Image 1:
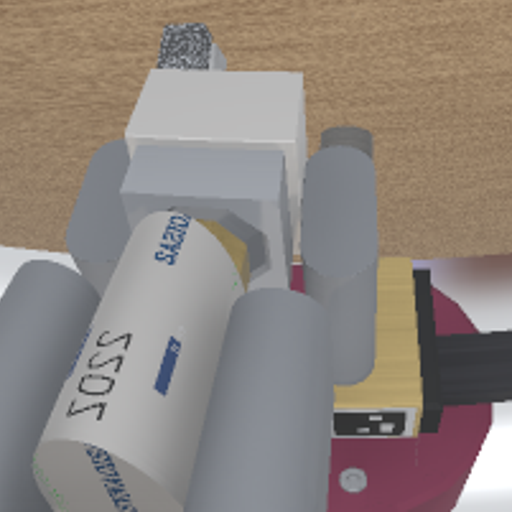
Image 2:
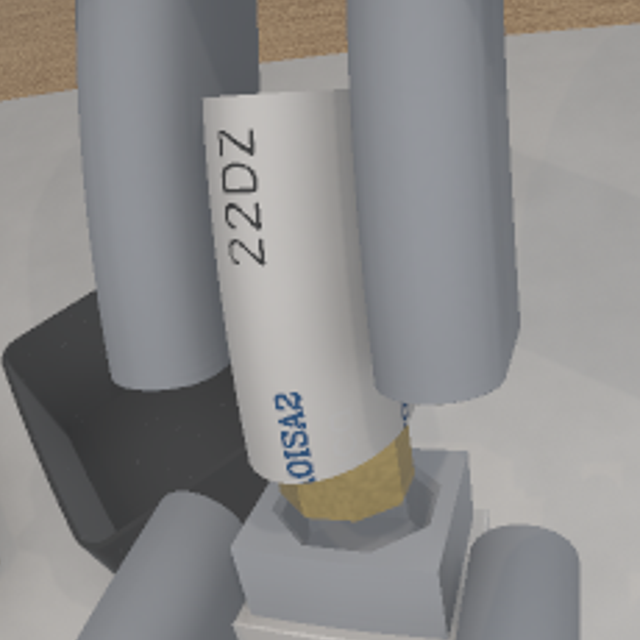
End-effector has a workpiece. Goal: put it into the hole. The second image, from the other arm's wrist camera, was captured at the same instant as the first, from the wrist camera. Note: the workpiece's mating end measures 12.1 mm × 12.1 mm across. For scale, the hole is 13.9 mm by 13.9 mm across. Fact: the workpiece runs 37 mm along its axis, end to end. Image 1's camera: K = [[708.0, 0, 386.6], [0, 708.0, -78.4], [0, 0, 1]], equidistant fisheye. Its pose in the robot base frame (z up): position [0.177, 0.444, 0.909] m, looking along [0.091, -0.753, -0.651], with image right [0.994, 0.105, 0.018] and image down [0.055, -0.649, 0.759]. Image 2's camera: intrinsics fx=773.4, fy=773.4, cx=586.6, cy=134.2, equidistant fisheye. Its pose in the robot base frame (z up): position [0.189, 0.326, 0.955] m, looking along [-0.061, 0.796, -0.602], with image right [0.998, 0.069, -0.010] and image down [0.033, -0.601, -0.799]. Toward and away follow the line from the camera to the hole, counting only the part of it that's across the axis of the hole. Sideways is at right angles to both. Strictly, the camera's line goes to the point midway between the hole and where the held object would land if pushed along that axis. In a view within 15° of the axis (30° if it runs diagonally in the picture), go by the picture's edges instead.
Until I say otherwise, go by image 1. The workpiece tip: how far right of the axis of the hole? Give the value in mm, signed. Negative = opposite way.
-0.7
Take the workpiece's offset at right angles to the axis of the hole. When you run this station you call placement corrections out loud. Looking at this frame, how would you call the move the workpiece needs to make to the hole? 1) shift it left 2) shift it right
2
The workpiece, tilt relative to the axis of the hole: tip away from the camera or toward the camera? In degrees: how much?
away, 6.0°
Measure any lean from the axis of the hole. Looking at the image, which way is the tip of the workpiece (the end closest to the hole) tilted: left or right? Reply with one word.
right
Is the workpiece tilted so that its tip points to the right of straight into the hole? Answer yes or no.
yes
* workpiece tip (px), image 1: [201, 253]
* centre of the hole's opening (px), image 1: [208, 249]
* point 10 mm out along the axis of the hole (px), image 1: [196, 313]
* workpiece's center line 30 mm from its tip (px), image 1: [137, 455]
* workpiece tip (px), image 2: [348, 489]
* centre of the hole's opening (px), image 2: [356, 498]
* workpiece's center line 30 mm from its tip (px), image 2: [308, 175]
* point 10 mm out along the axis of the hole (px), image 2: [342, 410]
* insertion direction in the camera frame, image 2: [0.00, 0.98, 0.18]
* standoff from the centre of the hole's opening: 0.9 mm
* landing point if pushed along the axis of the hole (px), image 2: [350, 496]
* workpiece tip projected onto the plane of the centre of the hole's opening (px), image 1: [202, 248]
